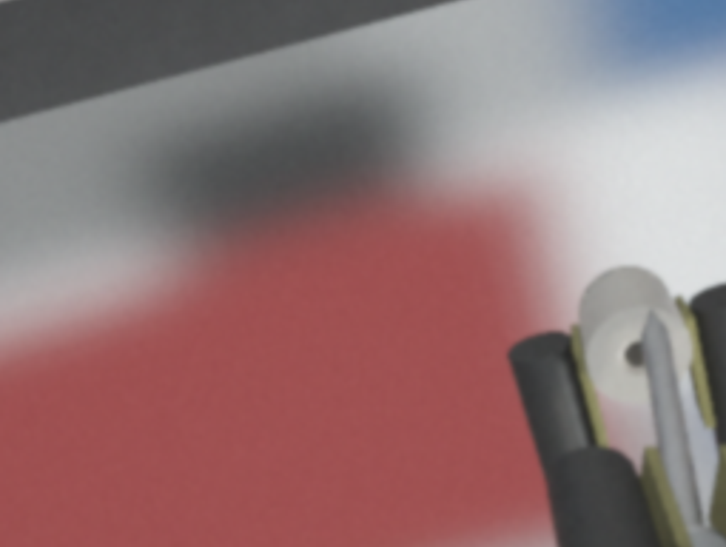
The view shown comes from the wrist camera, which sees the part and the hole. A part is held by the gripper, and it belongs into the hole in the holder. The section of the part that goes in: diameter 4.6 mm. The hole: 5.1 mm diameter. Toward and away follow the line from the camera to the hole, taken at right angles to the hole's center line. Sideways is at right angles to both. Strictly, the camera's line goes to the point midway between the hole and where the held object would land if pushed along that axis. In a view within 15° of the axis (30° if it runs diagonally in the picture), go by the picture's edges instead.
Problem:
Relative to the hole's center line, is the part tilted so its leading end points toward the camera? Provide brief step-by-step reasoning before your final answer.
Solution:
If it were straight, the part would be seen about 21° from end-on
It's seen about 35° from end-on
Its back end leans 35 - 21 = 14° away from the camera, so its leading end points toward the camera
So: yes
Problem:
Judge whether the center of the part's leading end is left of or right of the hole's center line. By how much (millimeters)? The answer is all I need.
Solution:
right, 4.3 mm
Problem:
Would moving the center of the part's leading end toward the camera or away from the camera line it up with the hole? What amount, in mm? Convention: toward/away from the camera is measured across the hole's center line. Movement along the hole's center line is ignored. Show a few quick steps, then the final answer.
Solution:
Leading end at (651, 311), hole at (638, 356)
Gap along the axis ≈ 6.4 mm
Pushed straight in, it lands at (646, 298)
Its miss has a component of 52.0 px toward the camera
Scale that way ≈ 5.37 px/mm
Offset = 52.0 / 5.37 = 9.7 mm
So: away, 9.7 mm
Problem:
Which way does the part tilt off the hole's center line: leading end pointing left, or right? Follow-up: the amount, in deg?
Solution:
right, 6°
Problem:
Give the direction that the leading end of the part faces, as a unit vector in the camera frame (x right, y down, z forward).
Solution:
[0.06, -0.71, 0.70]
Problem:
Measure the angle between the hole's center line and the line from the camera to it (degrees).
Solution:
23°
